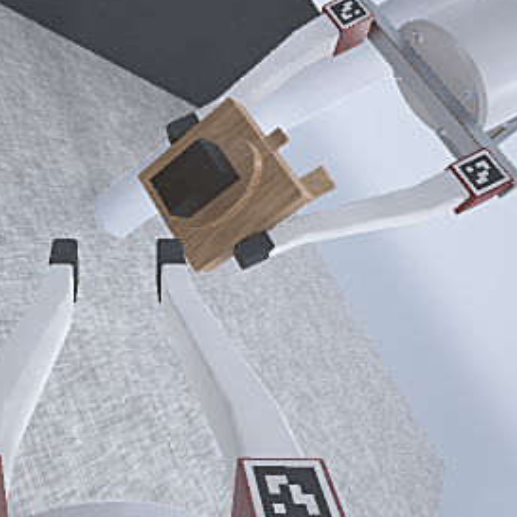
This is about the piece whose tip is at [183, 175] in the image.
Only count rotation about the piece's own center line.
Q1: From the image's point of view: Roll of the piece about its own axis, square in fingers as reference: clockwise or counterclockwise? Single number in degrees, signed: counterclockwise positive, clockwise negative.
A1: 3.5
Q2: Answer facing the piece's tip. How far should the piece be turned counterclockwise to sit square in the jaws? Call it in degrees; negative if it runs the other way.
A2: -3.5
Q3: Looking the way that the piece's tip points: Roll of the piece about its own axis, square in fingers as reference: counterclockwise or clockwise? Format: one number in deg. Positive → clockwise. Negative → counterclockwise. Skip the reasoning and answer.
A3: 3.5
